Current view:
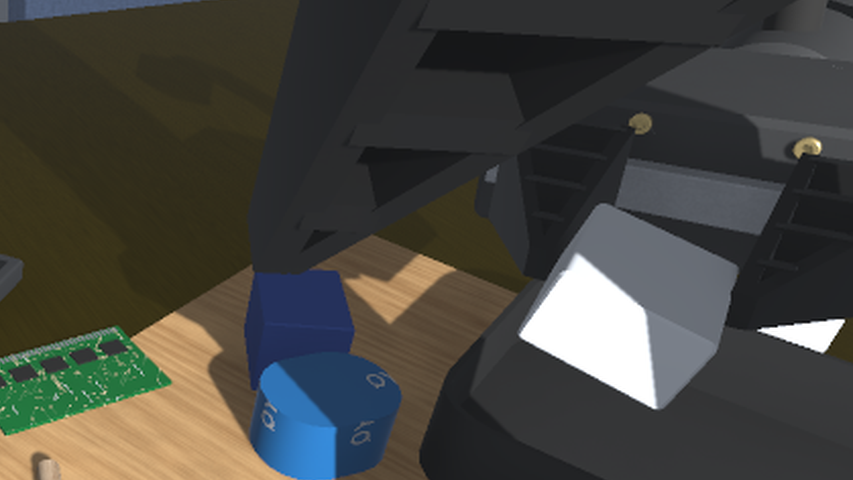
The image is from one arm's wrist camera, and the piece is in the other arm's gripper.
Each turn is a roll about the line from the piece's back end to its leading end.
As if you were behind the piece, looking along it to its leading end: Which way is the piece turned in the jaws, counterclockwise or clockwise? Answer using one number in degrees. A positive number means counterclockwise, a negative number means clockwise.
19
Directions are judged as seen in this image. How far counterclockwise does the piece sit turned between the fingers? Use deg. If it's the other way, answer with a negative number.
-19
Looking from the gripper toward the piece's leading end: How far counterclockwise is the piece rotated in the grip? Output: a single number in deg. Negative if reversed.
19
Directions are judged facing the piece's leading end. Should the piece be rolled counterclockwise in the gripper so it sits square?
yes
